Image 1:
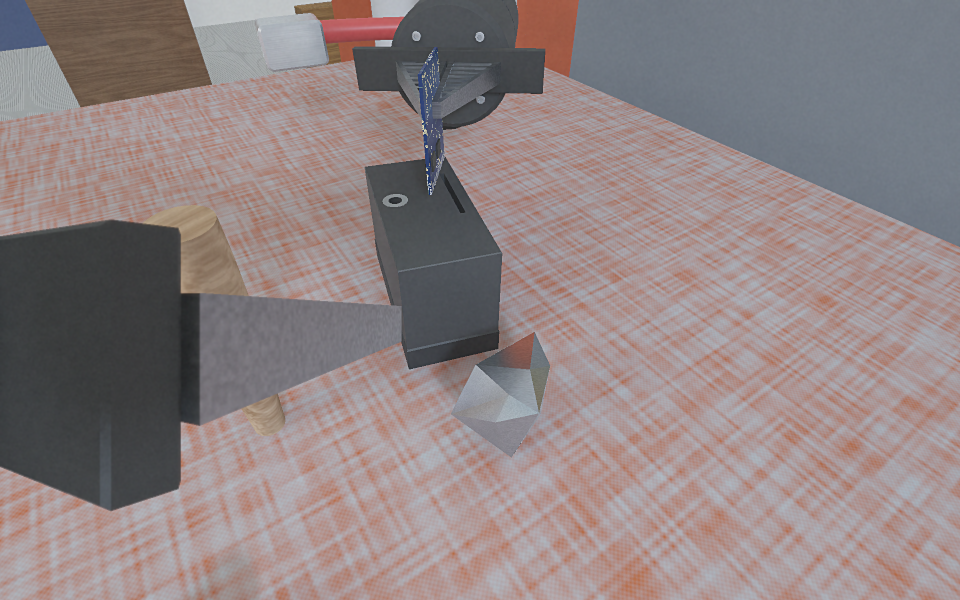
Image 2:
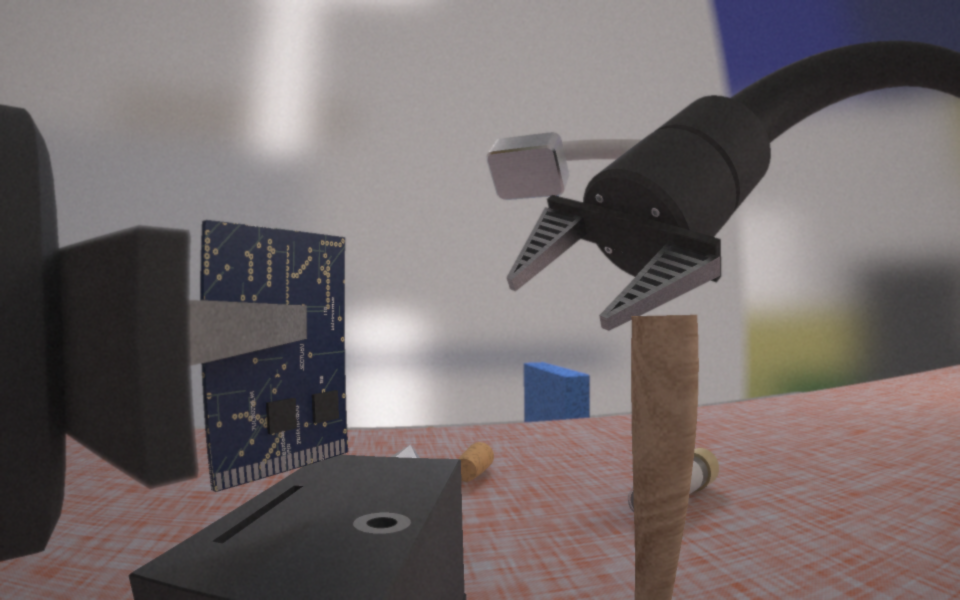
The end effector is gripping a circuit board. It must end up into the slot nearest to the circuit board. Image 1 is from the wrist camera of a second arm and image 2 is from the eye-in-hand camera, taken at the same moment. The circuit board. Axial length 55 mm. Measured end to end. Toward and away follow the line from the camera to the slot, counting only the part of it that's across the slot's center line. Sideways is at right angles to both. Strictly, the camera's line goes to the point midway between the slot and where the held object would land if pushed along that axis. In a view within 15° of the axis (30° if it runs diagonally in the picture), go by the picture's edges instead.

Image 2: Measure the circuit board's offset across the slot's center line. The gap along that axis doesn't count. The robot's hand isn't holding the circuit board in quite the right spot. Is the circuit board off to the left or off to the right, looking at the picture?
It's off to the right.
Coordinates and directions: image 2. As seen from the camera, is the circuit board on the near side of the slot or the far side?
near
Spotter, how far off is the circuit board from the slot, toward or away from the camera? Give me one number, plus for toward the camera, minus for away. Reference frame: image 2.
+3.7 mm
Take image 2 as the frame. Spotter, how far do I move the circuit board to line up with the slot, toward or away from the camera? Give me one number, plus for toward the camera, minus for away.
-3.7 mm
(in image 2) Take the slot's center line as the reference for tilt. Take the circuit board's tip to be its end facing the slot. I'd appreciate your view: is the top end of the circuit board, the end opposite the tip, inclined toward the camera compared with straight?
Yes
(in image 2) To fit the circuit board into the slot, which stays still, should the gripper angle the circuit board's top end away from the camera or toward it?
Angle the top end 2 degrees away from the camera.
